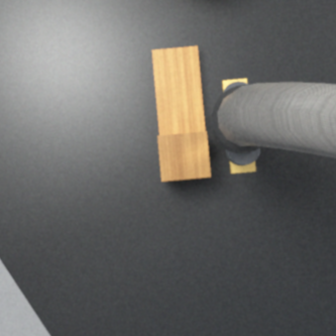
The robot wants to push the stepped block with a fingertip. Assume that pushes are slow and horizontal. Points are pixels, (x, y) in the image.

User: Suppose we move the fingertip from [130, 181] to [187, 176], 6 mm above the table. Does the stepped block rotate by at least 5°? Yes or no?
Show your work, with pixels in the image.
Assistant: In the image, it goes mostly right.
The center of mass is at [182, 135].
The push's line passes below the center of mass.
Pushing right, below the center of mass, turns it counterclockwise.
Answer: Yes
